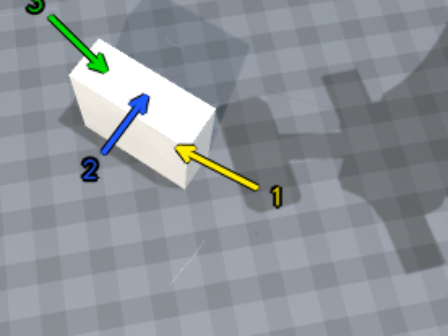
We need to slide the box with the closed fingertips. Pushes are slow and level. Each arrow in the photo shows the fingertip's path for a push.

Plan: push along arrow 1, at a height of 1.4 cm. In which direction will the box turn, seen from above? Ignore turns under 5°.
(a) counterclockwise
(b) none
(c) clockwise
b
